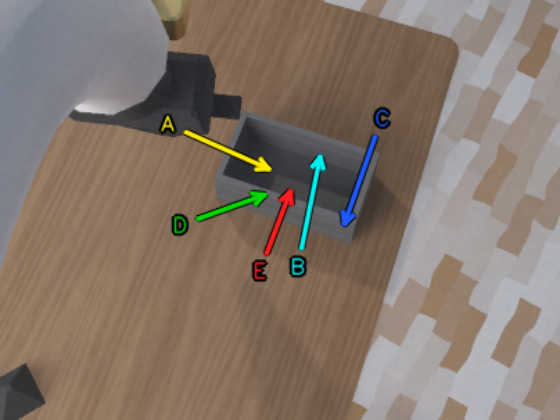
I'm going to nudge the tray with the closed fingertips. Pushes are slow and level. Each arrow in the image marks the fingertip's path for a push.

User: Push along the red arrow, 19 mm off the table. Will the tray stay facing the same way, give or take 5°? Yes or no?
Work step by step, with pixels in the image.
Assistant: The push goes from (266, 253) to (290, 191).
In the image, it goes mostly up.
The center of mass is at (296, 178).
The push's line passes through the center of mass.
Pushing up, through the center of mass, slides it with almost no turn.
Answer: Yes
